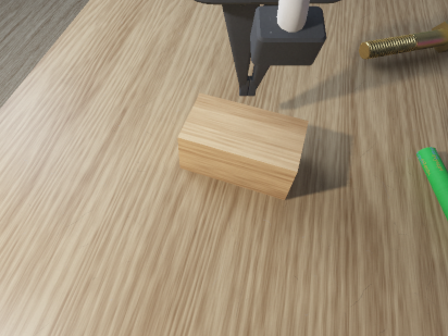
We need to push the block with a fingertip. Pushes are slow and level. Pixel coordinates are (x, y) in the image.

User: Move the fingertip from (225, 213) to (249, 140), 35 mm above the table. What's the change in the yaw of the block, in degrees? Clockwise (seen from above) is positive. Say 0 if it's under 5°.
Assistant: -22
